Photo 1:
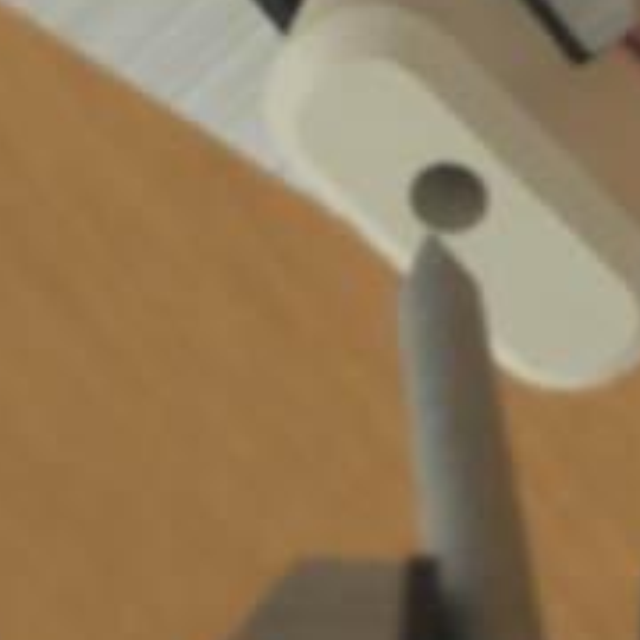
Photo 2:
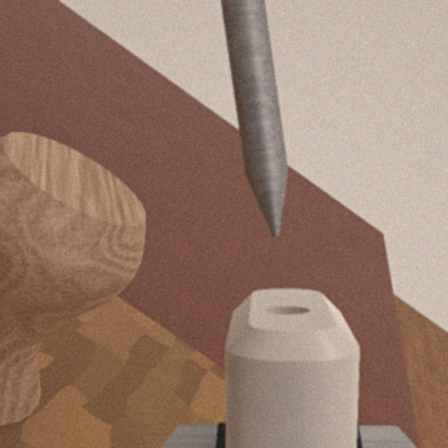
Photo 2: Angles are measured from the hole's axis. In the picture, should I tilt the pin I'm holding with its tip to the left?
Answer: Yes

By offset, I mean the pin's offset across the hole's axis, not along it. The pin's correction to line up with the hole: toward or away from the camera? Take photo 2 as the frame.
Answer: Away

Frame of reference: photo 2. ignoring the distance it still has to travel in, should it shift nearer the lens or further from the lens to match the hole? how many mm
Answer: further from the lens, 1.4 mm

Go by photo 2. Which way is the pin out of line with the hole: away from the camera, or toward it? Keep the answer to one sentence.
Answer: It is out of line toward the camera.

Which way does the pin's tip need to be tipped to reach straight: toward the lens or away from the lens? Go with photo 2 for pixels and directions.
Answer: Away from the lens, by 8.5°.

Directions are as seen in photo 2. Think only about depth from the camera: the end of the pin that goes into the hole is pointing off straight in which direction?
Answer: Toward the camera

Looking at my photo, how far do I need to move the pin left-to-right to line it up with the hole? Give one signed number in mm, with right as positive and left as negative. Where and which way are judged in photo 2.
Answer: +1.3 mm

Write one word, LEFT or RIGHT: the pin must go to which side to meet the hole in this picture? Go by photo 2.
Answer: RIGHT
